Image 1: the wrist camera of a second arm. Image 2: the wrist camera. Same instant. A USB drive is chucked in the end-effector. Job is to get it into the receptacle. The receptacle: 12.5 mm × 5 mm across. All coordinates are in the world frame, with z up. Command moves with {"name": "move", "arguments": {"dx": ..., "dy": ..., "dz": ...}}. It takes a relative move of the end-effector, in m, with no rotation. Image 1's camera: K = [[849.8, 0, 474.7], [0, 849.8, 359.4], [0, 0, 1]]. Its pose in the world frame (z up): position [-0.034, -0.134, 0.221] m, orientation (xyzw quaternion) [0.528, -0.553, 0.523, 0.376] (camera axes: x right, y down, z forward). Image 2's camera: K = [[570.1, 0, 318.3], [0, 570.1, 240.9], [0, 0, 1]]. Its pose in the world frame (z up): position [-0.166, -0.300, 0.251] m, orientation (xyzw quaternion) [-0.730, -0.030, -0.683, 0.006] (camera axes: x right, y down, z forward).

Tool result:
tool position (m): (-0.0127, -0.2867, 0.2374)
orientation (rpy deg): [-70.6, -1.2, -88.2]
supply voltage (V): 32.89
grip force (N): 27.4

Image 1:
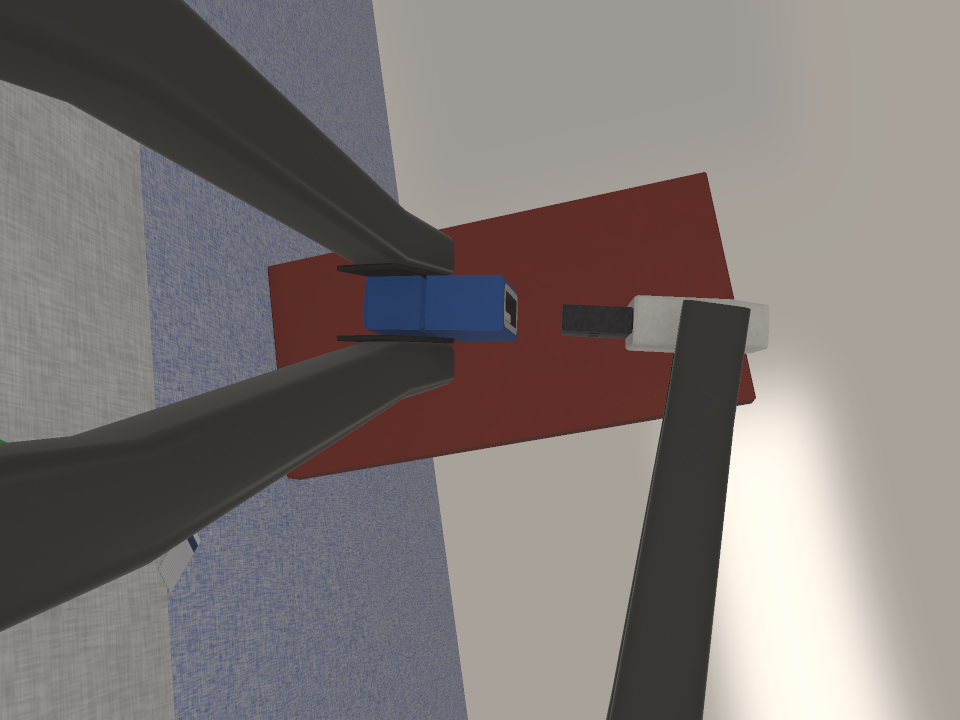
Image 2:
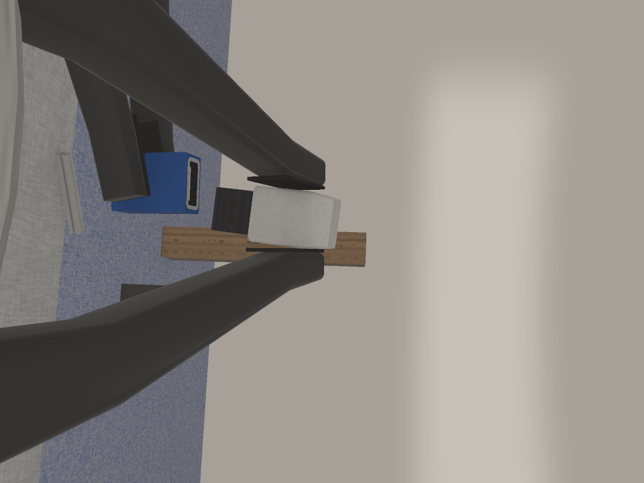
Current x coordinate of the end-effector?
-0.0127
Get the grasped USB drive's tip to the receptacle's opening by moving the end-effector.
{"name": "move", "arguments": {"dx": 0.0023, "dy": 0.0072, "dz": -0.0078}}
